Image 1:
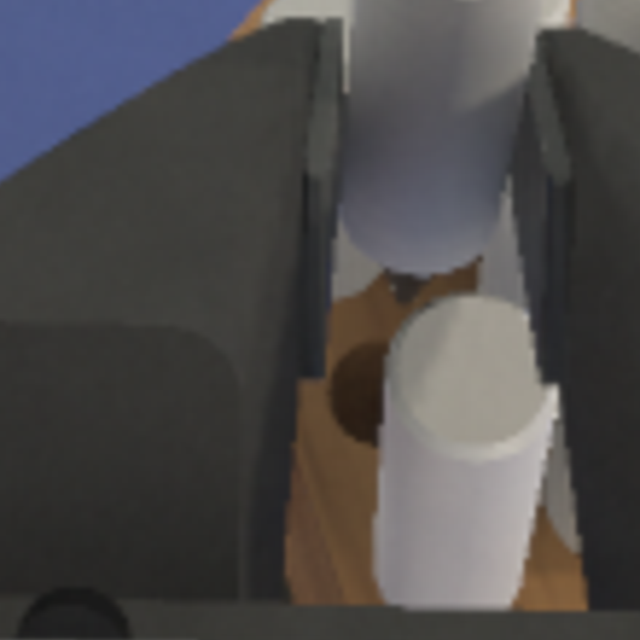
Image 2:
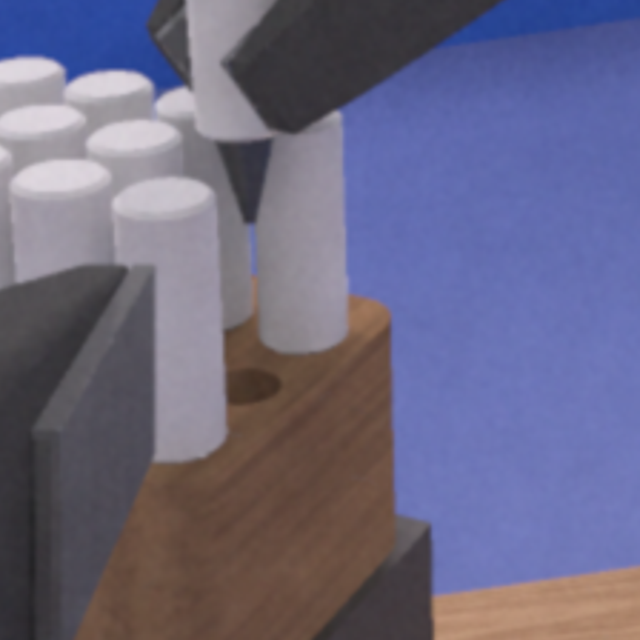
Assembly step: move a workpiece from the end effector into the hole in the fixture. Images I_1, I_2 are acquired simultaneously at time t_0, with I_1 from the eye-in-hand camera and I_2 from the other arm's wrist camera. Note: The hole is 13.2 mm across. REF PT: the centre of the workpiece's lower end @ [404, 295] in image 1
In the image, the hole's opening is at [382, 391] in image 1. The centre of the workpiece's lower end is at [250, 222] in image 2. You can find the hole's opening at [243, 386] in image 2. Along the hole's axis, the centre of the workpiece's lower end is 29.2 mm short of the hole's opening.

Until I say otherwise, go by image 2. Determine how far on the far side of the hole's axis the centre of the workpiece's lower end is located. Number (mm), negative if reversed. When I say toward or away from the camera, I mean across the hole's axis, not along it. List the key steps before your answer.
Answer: Image 2: lower end at [250, 222], hole at [243, 386]
Image 1: lower end at [404, 295], hole at [382, 391]
Let g be the gap along the axis, d the offset away from image 2's camera, and s the offset to the right in image 2
s ≈ 2.3 mm
In image 2 it looks 27.5 mm out along the axis: 0.89 g + 0.46 d = 27.5
In image 1 it looks 1.7 mm across the axis (right is positive): 0.84 d - 0.54 s = 1.7
Solving: g = 29.1 mm, d = 3.5 mm
Final answer: +3.5
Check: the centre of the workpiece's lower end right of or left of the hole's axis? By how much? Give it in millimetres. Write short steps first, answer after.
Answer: Lower end at [250, 222], hole at [243, 386]
Gap along the axis ≈ 29.2 mm
Pushed straight in, it lands at [256, 376]
Its miss has a component of 13.1 px right
Scale that way ≈ 5.73 px/mm
Offset = 13.1 / 5.73 = 2.3 mm
Final answer: Right, 2.3 mm
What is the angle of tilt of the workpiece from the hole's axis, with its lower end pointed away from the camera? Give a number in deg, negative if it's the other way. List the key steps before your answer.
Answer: Lower end at [250, 222]
30 mm back along its center line: [239, 56]
If it were straight, that would be at [243, 57]
The difference has a component of 1.5 px away from the camera
At about 1.82 px/mm, that's 1.5 / 1.82 = 0.8 mm
Its top leans asin(0.8 / 30) = 2° that way, so its lower end points toward the camera
Final answer: -2
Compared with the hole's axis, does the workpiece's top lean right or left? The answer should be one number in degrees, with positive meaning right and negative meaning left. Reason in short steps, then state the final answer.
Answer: Lower end at [250, 222]
30 mm back along its center line: [239, 56]
If it were straight, that would be at [243, 57]
The difference has a component of 4.2 px left
At about 5.93 px/mm, that's 4.2 / 5.93 = 0.7 mm
Its top leans asin(0.7 / 30) = 1° that way, so its lower end points right
Final answer: -1
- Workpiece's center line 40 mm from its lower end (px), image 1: [437, 64]
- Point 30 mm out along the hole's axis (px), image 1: [391, 257]
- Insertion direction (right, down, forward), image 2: [0.01, 0.97, 0.23]
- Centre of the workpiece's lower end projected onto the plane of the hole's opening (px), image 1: [394, 424]
